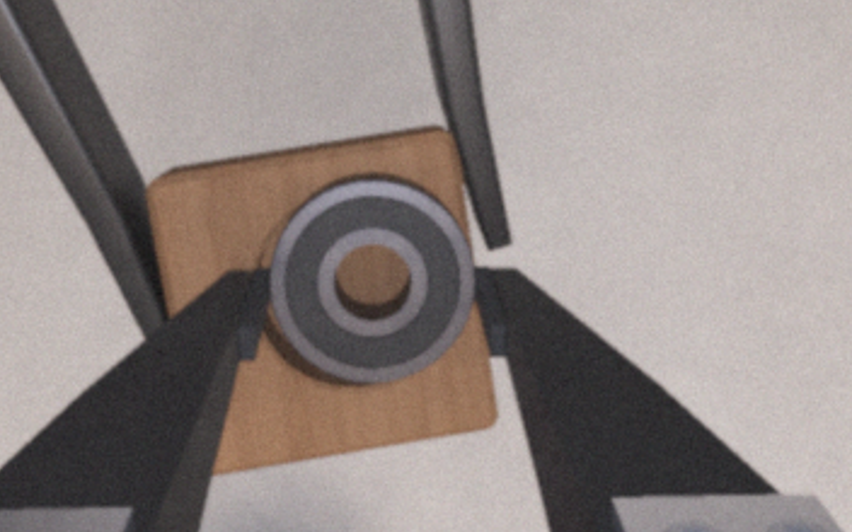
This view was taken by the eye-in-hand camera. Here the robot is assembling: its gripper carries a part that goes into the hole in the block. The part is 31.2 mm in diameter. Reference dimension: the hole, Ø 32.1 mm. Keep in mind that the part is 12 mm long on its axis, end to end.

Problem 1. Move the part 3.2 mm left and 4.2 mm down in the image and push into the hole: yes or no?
Yes. It's already straight, so go ahead.
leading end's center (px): (372, 267)
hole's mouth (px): (352, 293)
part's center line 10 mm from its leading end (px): (372, 280)
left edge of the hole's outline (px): (253, 294)

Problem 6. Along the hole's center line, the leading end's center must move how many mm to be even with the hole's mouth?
Unclear from nearly end-on: roughly 0 to 7 mm. A look from the side would settle it.
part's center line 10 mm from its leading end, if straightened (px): (373, 281)
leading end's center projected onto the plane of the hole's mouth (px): (372, 267)
